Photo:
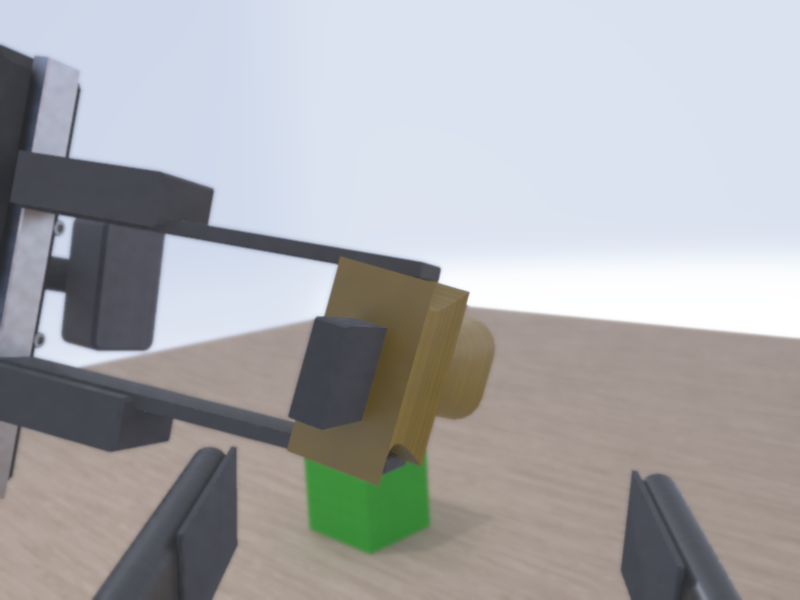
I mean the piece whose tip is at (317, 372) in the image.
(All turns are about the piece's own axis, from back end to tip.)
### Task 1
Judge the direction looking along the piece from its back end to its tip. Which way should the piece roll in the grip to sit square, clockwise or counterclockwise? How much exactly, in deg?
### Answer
Clockwise, 6 degrees
